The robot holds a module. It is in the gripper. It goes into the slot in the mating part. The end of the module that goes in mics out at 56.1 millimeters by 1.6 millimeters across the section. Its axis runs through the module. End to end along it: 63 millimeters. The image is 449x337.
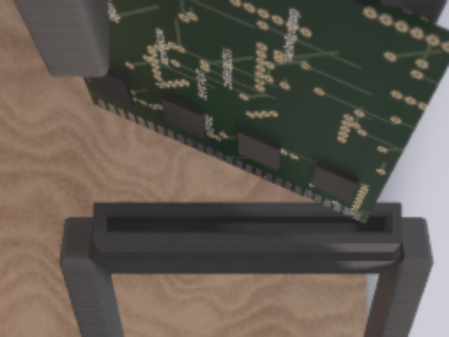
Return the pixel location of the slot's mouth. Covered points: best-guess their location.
(247, 222)

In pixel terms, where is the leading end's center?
(231, 160)

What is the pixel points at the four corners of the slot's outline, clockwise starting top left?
(106, 215), (389, 215), (389, 230), (106, 230)

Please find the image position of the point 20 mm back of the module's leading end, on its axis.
(229, 113)

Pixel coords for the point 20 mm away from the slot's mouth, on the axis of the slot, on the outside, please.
(250, 191)

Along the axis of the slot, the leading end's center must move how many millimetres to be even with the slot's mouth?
11.1 mm

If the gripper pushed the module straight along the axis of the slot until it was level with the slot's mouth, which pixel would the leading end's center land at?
(231, 180)

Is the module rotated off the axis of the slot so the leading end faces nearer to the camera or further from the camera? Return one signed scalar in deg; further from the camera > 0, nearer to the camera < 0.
-1.2

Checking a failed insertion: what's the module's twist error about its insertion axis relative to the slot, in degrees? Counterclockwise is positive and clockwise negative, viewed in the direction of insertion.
-24.1°

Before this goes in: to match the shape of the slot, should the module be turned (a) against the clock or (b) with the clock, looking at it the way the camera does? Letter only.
a

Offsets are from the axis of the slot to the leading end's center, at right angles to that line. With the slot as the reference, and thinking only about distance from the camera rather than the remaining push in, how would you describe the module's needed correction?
Closer to the camera

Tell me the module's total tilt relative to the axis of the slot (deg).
1.4
